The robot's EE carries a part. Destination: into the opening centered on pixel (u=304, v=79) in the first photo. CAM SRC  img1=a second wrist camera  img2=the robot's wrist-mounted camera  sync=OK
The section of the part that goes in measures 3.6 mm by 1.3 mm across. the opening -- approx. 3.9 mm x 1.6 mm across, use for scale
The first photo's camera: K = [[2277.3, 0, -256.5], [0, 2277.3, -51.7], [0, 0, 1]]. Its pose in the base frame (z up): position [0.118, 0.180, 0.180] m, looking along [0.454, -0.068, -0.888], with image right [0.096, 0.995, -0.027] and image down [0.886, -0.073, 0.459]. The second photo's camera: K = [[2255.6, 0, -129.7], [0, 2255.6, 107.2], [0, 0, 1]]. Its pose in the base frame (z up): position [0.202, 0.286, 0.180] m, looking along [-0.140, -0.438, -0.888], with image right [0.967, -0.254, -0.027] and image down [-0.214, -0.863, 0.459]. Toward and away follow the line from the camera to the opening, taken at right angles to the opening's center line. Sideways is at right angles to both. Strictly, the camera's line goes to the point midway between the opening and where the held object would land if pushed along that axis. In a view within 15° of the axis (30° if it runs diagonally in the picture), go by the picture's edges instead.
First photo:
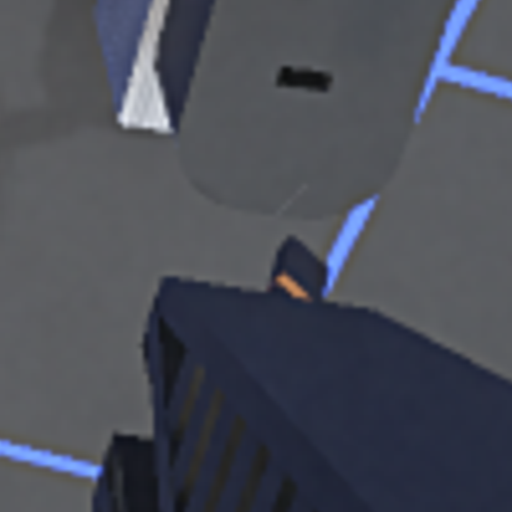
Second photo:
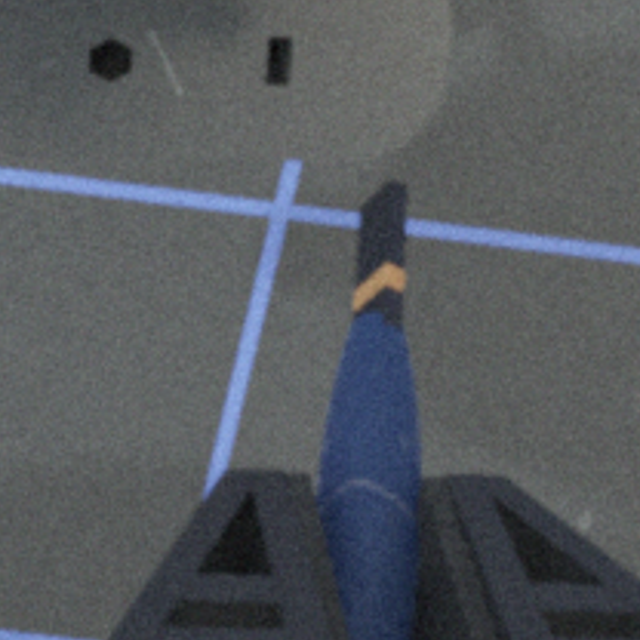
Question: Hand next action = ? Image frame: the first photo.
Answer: Swing the part's back end 11 degrees right and 18 degrees to the far side, pivoting on its tip. Twist it 28 degrees counterclockwise, as seen from its back end. Shift the part 4 mm right and 3 mm to the near side. Then guide it straight in.
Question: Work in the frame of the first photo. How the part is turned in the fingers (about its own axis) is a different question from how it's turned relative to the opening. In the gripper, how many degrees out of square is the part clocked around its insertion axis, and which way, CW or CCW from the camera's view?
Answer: 25° CW
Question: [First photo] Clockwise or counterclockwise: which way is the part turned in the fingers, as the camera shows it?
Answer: clockwise
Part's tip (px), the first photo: (305, 256)
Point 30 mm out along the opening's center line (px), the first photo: (394, 321)
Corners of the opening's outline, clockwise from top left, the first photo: (281, 67), (332, 74), (326, 92), (276, 84)
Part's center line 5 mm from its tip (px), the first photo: (298, 283)
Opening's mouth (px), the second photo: (279, 61)
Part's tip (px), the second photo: (383, 196)
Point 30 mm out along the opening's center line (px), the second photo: (345, 278)
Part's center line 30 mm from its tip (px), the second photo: (364, 580)
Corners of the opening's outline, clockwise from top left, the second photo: (270, 37), (292, 37), (287, 85), (266, 85)
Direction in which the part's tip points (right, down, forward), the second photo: [0.19, -0.71, 0.68]
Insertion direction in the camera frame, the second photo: [0.03, -0.46, 0.89]
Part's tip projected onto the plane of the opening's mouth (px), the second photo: (344, 84)
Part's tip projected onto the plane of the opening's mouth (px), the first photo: (263, 130)
